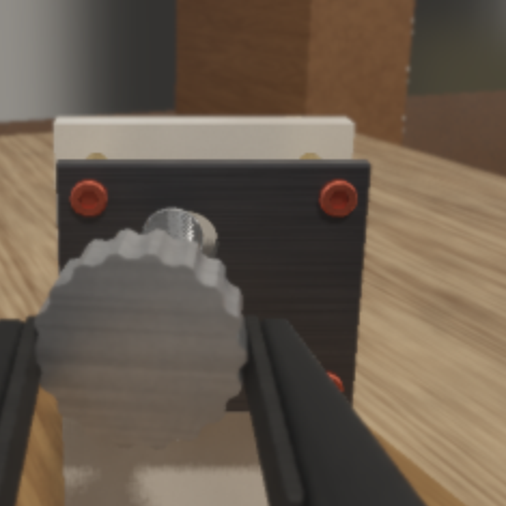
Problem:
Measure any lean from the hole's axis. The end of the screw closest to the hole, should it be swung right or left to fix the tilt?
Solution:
It should be swung left.
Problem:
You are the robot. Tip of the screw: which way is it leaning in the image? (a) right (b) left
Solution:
a
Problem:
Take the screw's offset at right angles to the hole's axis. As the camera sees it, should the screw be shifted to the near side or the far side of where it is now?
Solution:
the far side
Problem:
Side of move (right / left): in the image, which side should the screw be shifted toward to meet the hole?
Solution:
Right
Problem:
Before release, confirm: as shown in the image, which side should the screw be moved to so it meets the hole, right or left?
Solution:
Right
